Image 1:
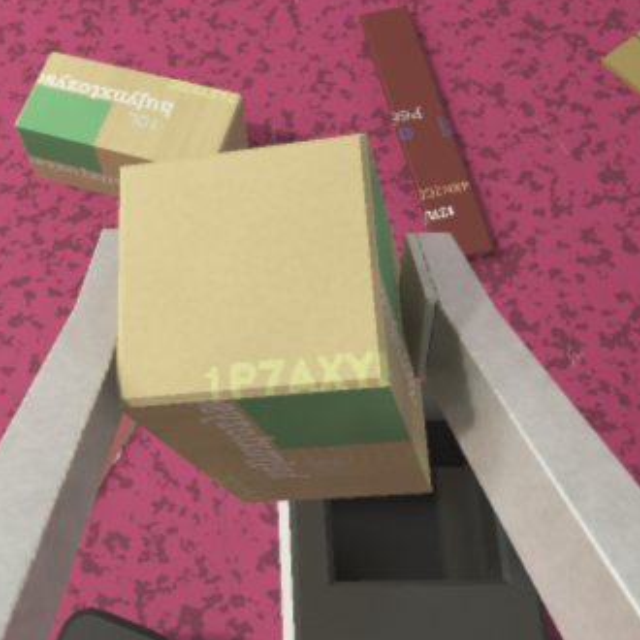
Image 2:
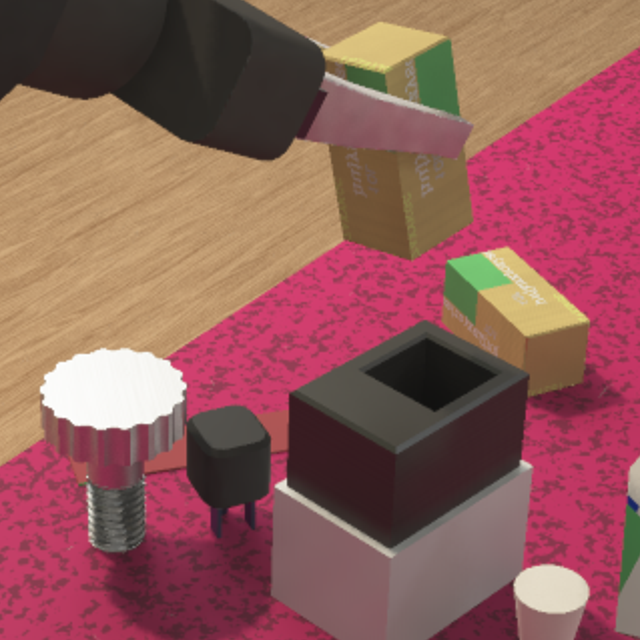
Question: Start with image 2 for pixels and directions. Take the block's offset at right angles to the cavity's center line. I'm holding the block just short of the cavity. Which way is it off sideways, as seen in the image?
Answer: Left.
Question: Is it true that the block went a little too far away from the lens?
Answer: Yes
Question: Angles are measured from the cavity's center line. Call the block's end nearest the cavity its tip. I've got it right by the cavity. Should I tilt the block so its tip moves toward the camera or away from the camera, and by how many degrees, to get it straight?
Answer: Tip away from the camera, 2°
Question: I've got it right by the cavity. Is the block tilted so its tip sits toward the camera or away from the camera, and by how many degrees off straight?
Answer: Tip toward the camera, 2°
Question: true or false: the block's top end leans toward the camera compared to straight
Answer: false
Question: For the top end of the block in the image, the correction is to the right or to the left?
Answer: right
